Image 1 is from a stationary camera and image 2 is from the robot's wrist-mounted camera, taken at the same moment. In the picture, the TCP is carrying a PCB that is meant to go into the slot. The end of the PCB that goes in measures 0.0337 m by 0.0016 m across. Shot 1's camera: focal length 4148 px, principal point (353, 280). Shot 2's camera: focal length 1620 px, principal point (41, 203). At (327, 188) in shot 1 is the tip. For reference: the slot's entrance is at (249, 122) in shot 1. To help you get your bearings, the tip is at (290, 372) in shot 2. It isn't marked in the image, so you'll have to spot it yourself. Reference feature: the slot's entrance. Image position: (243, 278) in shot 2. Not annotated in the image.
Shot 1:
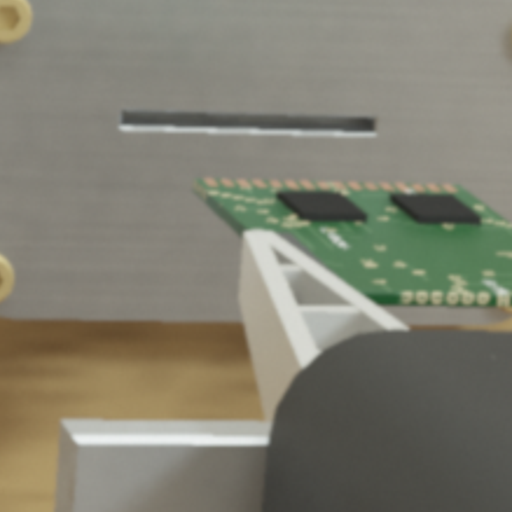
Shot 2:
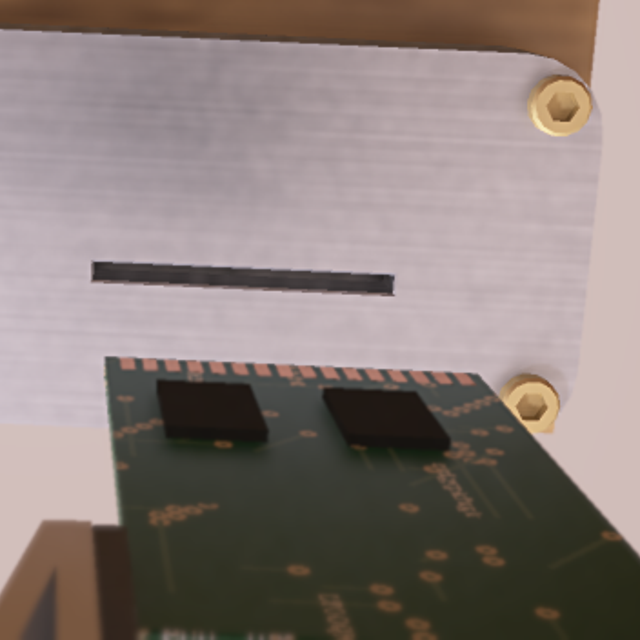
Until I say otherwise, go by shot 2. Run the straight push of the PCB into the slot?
Yes. It's lined up and straight, so guide it straight in.
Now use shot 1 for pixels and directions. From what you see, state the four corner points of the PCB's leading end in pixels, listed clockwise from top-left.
(193, 178), (459, 184), (458, 197), (192, 191)
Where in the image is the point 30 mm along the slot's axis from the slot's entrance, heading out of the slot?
(308, 172)
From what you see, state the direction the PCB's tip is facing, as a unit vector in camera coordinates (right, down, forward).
[-0.27, -0.24, 0.93]
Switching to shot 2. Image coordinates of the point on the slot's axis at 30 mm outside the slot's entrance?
(279, 348)
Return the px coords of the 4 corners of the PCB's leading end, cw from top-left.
(104, 355), (477, 372), (475, 389), (103, 372)
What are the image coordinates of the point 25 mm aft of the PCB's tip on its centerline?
(337, 467)
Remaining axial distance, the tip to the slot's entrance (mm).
38.3 mm
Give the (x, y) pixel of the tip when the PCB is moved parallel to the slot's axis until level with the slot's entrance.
(242, 277)
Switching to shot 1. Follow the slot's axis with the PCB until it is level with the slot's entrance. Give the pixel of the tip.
(251, 122)
